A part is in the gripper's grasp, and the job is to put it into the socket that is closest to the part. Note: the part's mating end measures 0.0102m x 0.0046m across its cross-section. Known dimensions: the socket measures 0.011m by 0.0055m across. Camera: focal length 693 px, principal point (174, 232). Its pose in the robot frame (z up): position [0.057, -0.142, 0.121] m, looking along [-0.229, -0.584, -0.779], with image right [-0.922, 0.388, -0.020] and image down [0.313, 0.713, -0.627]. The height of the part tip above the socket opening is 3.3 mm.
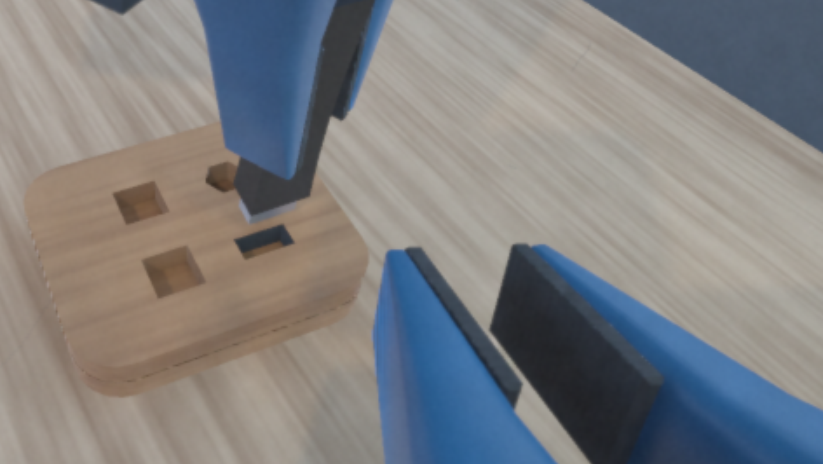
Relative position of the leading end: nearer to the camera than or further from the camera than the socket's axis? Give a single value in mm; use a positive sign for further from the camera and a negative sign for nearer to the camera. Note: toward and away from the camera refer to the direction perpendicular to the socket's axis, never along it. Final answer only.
6
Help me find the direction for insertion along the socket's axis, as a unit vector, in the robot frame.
[0.00, 0.00, -1.00]
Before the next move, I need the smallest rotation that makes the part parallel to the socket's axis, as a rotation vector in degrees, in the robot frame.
[7, 0, 0]
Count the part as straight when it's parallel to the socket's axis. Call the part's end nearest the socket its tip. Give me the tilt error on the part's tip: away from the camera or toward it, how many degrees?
Away from the camera, 6°
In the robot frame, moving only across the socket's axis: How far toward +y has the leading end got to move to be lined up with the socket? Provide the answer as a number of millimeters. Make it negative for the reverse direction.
5
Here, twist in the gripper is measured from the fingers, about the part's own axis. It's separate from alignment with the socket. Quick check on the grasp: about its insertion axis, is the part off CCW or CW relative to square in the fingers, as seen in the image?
CW
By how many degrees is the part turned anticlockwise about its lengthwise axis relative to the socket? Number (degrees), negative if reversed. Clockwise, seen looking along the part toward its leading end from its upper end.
1
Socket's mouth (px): (264, 241)
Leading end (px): (266, 208)
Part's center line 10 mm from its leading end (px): (273, 179)
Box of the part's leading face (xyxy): [240, 193, 293, 224]
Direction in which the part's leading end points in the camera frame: [-0.02, 0.53, 0.85]
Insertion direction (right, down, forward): [0.02, 0.63, 0.78]
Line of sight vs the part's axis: 35 degrees
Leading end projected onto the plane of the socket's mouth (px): (265, 219)
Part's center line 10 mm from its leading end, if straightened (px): (271, 174)
